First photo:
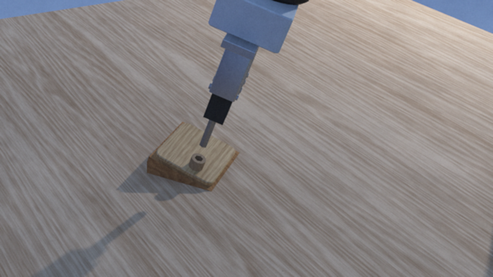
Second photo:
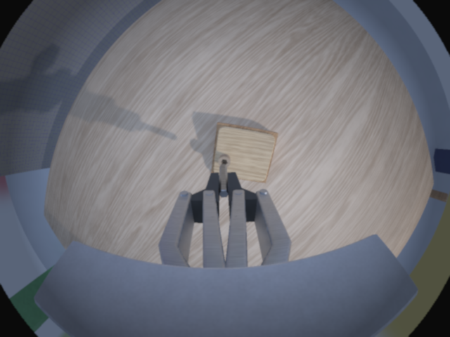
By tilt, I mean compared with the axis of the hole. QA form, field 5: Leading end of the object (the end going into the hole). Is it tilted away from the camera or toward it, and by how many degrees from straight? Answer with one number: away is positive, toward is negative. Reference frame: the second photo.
2°
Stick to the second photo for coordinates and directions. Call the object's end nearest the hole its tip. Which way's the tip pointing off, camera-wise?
Away from the camera.
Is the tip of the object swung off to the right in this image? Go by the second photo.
No.
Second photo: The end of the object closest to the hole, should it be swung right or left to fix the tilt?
It should be swung right.
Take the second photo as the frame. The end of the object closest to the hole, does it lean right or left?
It leans left.
